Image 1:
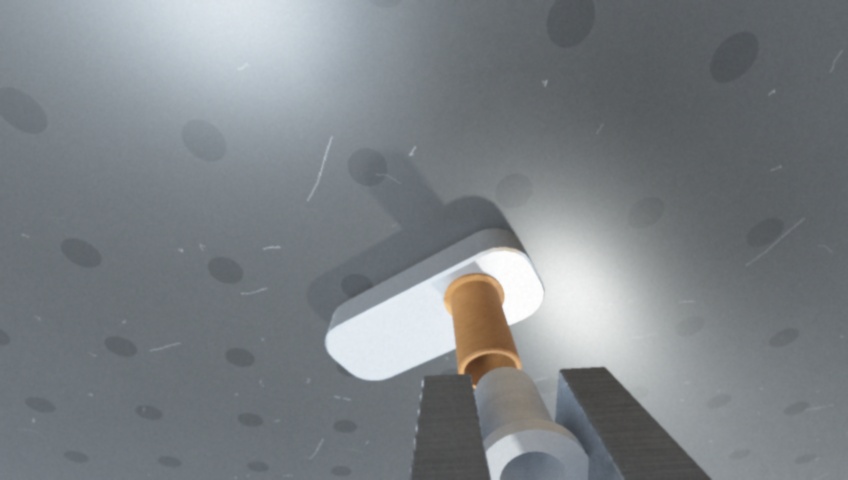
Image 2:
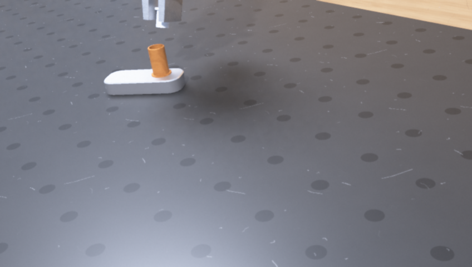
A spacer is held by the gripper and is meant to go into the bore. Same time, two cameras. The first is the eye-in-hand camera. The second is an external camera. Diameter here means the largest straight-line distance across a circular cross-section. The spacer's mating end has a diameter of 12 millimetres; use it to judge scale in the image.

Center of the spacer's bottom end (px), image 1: [505, 395]
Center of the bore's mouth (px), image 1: [490, 371]
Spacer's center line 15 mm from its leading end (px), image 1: [527, 463]
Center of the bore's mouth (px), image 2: [155, 46]
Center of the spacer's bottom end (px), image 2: [162, 27]
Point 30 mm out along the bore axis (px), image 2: [149, 15]
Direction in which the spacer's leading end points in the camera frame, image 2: [-0.09, 0.97, 0.21]
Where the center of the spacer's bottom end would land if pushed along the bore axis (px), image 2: [165, 42]
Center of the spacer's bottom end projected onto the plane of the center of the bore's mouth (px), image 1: [490, 335]
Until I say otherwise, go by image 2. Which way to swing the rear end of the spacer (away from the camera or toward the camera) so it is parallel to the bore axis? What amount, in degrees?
Toward, 14°
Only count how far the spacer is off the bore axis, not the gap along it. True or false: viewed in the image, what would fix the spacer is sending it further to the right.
False
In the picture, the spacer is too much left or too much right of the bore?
Too much right
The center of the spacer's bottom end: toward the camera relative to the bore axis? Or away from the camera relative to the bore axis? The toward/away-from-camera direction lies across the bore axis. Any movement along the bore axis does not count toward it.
Away
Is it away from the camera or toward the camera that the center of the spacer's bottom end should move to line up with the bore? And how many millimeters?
Toward, 8 mm
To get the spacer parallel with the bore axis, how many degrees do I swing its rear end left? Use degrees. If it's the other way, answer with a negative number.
15
